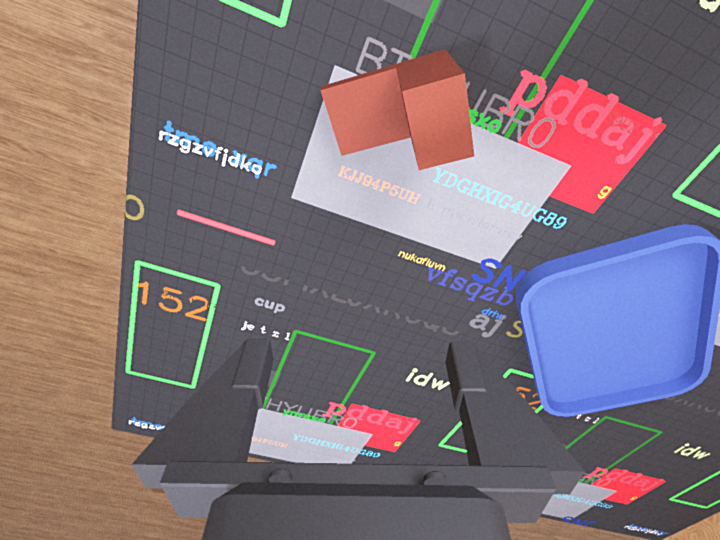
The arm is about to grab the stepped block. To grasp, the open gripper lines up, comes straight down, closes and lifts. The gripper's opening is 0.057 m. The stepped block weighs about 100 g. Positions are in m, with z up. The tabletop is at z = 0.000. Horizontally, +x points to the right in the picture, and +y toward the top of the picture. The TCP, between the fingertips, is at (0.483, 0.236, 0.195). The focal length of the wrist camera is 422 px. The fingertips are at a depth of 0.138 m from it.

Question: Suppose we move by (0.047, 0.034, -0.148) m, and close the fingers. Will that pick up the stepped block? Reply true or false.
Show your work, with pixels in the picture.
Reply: Open fingertips: (395, 107) and (497, 108)
Their height above the table: 0.047 m
Way in: clear.
The fingers overlap it by 0.017 m from their tips.
Width at the pads: 0.033 m
Once gripped, the pads press on it about 10° from head-on.
Weight: about 100 g
Center of mass: (417, 108), 0.010 m horizontally from the middle of where it's gripped
The pads can hold that.
Answer: true

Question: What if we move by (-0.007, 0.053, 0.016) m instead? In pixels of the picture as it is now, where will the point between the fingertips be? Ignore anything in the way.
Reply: (328, 241)

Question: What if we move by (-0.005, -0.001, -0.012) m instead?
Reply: (346, 326)
